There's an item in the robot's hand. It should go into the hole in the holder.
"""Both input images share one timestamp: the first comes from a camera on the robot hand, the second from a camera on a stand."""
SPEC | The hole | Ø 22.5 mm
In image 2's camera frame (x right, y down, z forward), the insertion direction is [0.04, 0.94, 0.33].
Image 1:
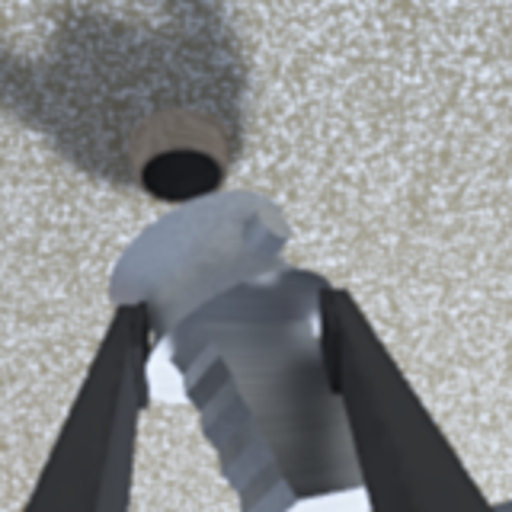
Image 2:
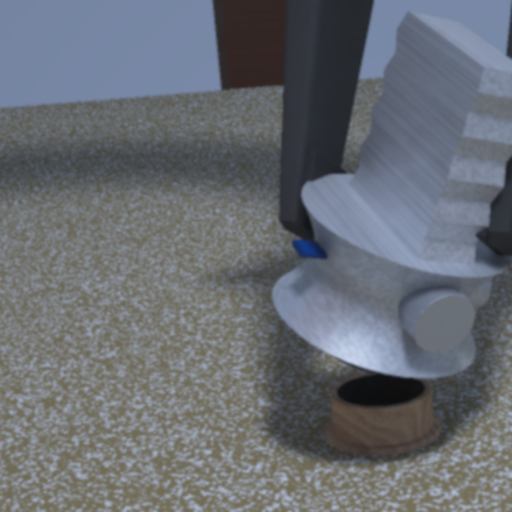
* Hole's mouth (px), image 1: [181, 176]
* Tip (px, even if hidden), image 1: [187, 236]
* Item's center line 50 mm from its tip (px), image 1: [273, 393]
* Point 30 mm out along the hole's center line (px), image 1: [184, 268]
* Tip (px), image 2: [365, 350]
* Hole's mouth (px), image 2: [381, 389]
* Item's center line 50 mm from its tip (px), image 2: [429, 161]
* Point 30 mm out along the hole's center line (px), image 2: [374, 276]
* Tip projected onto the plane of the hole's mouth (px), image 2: [368, 402]
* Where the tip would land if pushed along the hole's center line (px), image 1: [186, 197]
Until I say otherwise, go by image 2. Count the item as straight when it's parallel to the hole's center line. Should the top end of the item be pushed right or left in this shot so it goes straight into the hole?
Left.
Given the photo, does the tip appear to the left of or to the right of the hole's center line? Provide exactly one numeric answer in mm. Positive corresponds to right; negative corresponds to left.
-3.4
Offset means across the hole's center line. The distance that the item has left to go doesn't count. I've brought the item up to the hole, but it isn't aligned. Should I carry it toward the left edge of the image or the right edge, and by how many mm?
The right edge, 3.4 mm
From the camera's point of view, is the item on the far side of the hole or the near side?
The near side
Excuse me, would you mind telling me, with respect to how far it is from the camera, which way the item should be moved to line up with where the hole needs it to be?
Farther from the camera
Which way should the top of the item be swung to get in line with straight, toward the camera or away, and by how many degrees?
Away from the camera, 9°
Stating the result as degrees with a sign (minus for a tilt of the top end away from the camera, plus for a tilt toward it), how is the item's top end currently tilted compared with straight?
+9°
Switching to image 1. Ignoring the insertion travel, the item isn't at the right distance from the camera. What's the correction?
Bring it closer to the camera.
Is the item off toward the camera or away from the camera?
away from the camera
